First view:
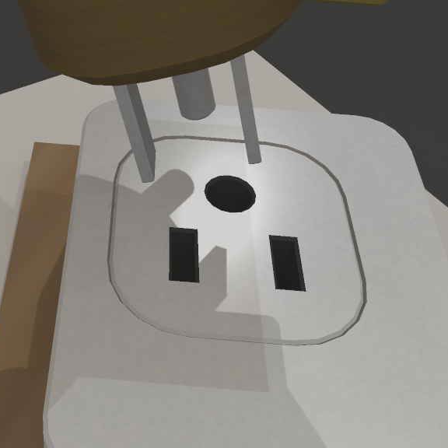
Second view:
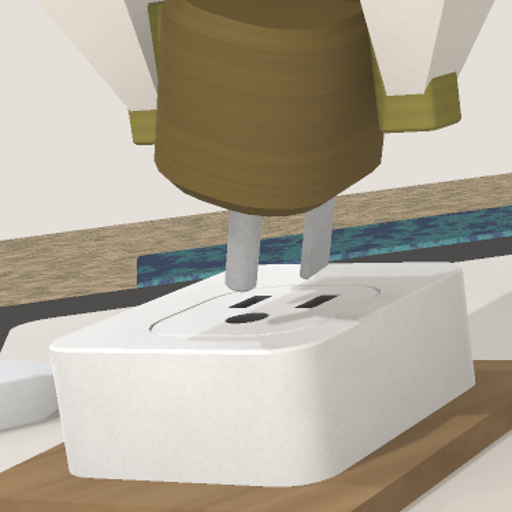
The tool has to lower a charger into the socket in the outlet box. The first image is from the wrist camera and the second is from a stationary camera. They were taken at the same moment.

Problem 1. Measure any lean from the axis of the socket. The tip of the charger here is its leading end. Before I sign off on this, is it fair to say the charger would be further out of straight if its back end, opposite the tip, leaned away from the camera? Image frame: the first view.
Yes
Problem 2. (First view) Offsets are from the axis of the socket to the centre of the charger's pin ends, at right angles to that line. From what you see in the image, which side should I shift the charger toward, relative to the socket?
The right
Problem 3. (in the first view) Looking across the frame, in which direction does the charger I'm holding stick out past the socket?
To the left.
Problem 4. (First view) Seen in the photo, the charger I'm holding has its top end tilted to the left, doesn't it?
Yes
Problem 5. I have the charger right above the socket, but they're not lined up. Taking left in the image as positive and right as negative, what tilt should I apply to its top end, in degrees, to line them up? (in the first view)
-20°
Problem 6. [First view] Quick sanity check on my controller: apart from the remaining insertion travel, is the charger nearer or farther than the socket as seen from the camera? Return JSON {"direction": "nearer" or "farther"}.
{"direction": "farther"}
